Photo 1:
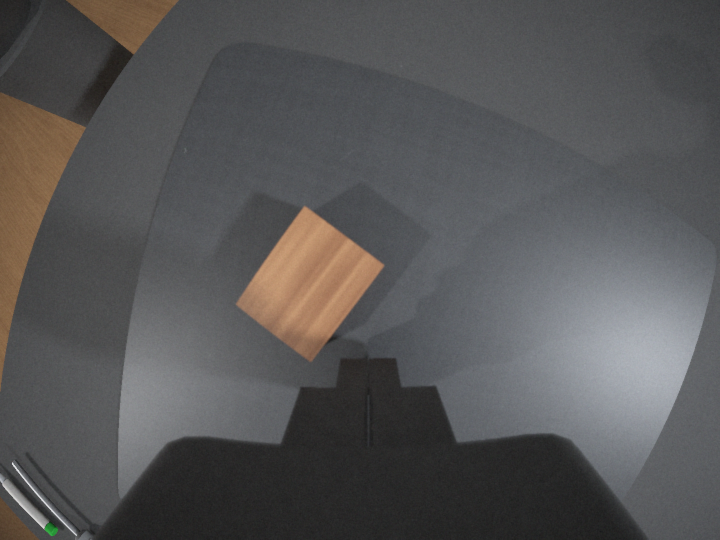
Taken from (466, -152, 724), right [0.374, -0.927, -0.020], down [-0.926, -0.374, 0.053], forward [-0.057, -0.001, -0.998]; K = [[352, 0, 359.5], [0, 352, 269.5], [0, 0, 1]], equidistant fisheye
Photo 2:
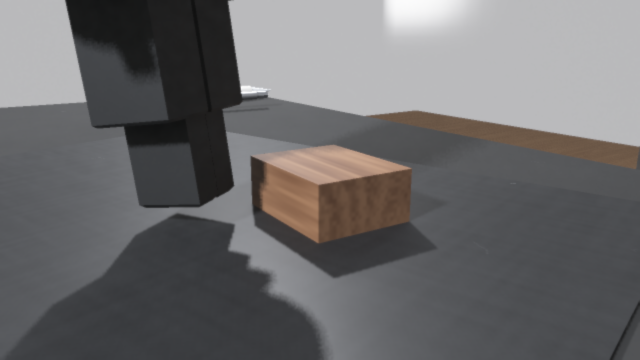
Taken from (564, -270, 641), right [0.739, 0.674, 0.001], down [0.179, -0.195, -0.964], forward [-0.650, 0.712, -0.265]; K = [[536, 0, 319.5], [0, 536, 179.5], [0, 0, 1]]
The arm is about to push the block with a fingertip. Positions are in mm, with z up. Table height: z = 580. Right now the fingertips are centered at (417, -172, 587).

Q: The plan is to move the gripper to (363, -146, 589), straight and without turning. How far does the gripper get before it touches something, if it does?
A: All the way

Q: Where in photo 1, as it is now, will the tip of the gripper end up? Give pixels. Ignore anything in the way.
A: (269, 459)

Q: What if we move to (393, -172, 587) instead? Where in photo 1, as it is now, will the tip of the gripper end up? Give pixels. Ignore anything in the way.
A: (347, 428)

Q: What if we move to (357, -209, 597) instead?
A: (391, 521)

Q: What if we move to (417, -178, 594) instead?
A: (380, 392)

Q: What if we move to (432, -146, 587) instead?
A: (322, 325)
